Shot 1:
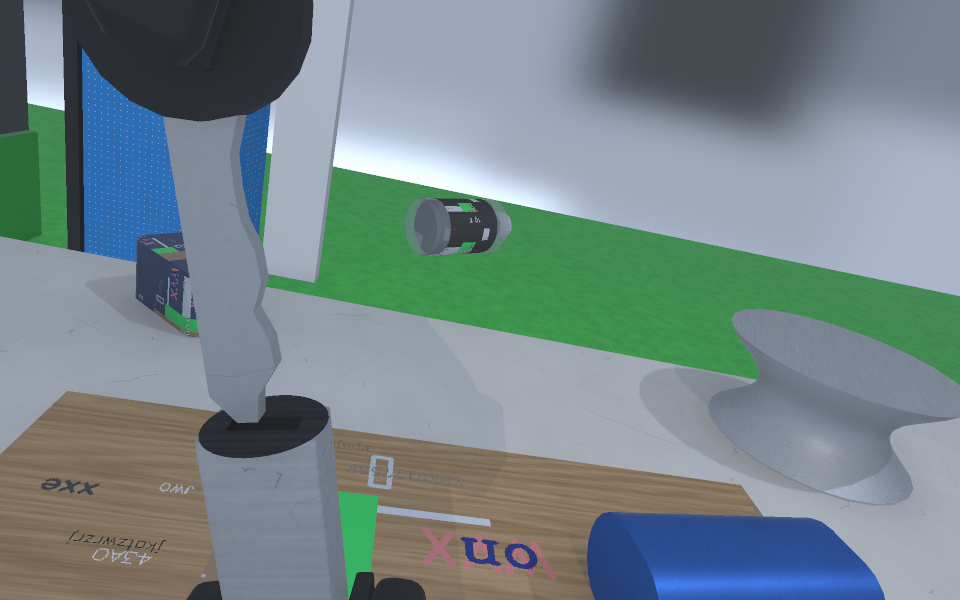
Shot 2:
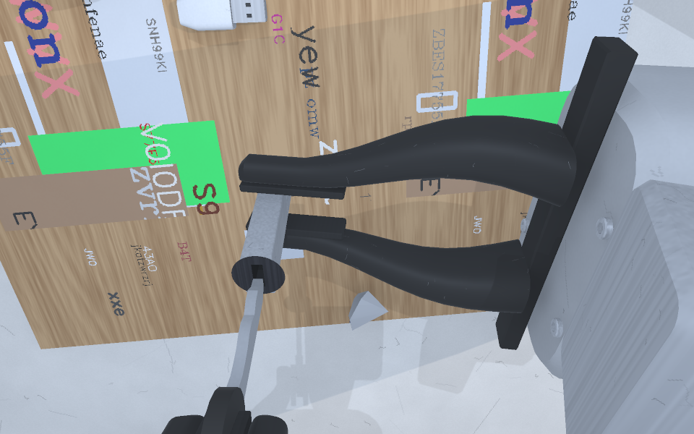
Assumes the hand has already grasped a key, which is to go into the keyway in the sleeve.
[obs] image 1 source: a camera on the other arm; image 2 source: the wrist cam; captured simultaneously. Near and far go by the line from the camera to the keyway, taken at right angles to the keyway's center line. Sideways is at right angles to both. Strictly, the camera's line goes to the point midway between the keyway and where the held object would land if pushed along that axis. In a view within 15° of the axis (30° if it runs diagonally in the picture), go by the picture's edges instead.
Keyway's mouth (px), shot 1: (265, 423)
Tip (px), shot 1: (251, 417)
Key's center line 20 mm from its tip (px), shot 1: (224, 229)
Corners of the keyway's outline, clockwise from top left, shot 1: (234, 417), (304, 416), (297, 430), (224, 431)
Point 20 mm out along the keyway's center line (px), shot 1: (240, 237)
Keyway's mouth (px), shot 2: (258, 275)
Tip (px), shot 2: (258, 281)
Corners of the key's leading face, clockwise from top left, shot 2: (253, 278), (262, 278), (263, 285), (254, 284)
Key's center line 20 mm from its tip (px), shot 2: (243, 351)
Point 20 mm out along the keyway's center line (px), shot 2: (243, 344)
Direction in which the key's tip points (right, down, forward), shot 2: [0.01, -0.62, 0.79]
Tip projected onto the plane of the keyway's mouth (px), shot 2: (258, 279)
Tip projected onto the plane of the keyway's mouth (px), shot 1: (252, 423)
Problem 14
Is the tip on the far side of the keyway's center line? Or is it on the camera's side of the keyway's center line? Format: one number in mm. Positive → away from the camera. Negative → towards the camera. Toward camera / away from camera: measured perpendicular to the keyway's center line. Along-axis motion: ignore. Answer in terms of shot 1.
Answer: +1
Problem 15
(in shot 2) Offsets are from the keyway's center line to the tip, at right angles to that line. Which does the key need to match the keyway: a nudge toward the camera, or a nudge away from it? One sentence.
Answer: It needs a nudge toward the camera.
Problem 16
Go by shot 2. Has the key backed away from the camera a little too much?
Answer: Yes
